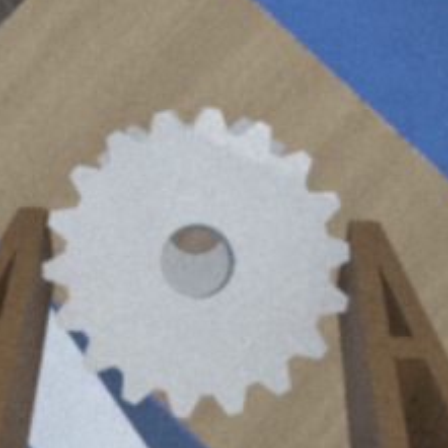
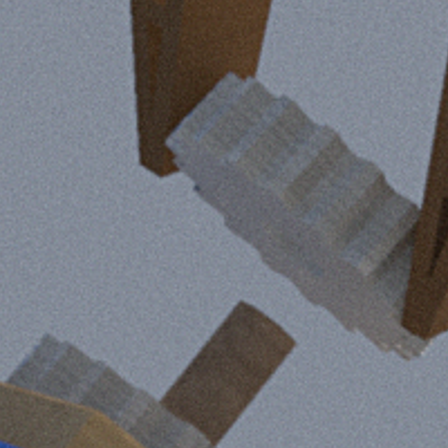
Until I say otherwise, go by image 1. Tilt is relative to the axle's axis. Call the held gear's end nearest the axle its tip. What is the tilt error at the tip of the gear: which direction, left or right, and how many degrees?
Left, 2.8°
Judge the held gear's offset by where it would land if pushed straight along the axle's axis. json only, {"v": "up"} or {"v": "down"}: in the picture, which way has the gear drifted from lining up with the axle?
{"v": "down"}
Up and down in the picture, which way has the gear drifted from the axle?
Down
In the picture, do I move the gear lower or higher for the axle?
Move it higher in the picture.
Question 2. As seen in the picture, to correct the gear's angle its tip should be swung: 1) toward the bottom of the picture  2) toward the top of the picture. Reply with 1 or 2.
2
